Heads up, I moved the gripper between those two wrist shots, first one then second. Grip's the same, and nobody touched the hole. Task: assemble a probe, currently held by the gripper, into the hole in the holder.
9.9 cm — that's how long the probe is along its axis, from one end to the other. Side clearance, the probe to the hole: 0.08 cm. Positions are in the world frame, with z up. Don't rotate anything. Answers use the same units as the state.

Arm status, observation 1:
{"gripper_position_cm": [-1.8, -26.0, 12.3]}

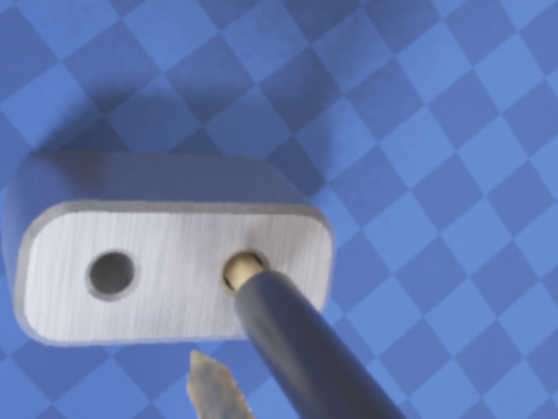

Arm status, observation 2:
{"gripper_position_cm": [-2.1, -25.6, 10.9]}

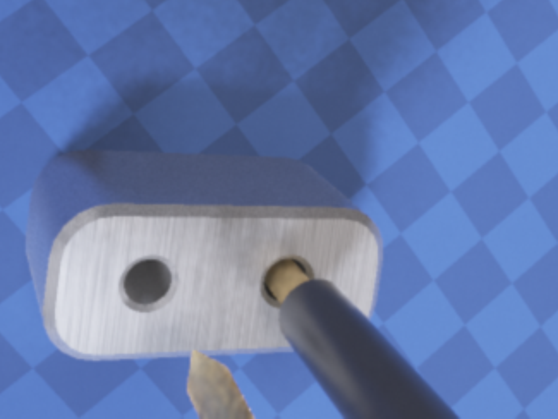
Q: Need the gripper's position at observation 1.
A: [-1.8, -26.0, 12.3]

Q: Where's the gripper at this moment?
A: [-2.1, -25.6, 10.9]

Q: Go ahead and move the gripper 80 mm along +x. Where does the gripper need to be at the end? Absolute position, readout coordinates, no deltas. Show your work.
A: Now at [-2.1, -25.6, 10.9]
Move by [8.0, 0.0, 0.0]
x: -2.1 + 8.0 = 5.9
y: -25.6 + 0.0 = -25.6
z: 10.9 + 0.0 = 10.9
So: [5.9, -25.6, 10.9]
